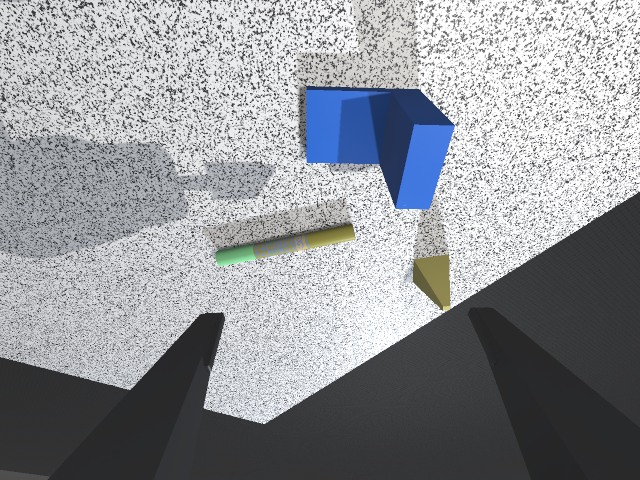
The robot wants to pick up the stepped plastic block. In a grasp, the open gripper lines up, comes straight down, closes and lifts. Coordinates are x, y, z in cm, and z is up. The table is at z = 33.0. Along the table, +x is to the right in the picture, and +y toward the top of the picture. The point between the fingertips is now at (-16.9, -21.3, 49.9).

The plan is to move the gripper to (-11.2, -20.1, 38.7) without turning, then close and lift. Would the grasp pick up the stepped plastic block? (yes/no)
yes

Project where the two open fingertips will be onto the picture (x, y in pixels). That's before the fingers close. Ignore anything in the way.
(348, 156) and (495, 153)

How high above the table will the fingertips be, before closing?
5.7 cm

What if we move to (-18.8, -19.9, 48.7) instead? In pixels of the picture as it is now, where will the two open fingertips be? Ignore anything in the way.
(172, 269) and (417, 264)

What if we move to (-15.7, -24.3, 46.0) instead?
(272, 288) and (444, 285)

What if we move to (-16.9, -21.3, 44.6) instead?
(247, 230) and (429, 226)

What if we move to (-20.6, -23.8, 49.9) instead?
(149, 351) and (365, 347)

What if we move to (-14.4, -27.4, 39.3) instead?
(302, 250) and (422, 247)

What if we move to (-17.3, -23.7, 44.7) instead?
(246, 264) and (412, 261)

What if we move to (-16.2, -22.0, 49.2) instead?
(247, 311) and (472, 306)

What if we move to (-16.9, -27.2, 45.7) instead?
(258, 318) and (412, 315)
